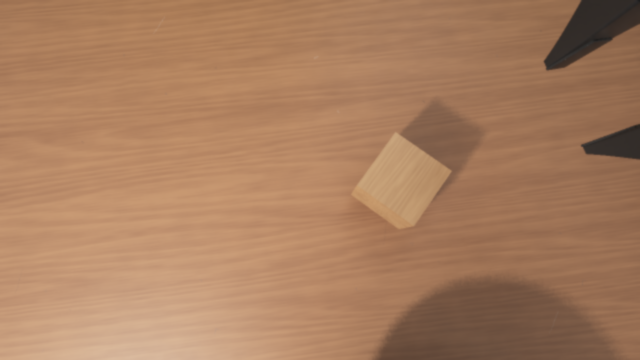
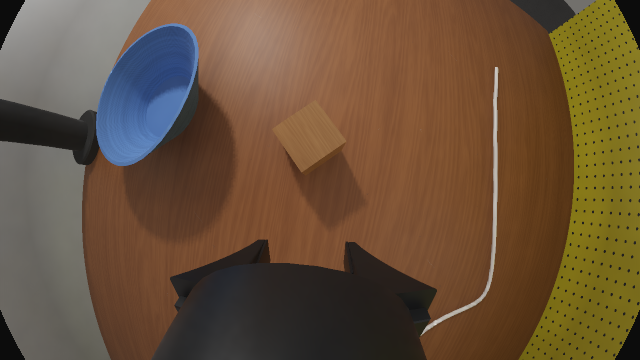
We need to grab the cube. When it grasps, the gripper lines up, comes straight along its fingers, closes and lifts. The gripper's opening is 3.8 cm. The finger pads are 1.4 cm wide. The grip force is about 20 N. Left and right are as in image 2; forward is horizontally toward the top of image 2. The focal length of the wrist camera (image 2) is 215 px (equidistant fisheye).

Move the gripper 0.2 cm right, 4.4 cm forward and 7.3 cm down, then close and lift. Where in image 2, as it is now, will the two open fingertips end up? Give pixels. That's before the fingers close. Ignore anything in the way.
(292, 172) and (337, 173)

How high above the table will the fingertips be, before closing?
2.2 cm

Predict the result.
It slips out as the fingers close.
